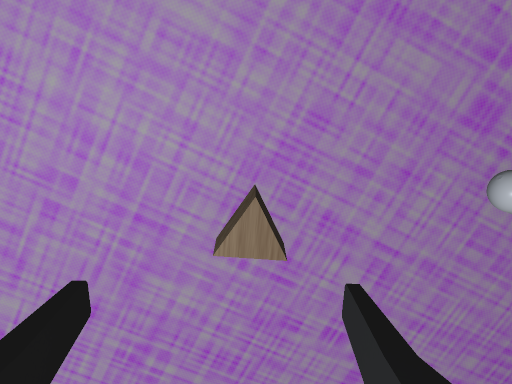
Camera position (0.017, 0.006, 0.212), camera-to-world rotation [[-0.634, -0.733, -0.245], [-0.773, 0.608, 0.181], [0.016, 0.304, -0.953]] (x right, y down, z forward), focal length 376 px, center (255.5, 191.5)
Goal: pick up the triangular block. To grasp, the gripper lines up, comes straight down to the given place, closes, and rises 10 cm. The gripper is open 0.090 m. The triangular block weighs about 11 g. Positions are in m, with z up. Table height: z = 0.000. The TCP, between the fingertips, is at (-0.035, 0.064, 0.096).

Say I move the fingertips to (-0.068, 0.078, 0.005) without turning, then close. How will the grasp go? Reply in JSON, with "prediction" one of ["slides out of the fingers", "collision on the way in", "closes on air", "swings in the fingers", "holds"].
{"prediction": "closes on air"}
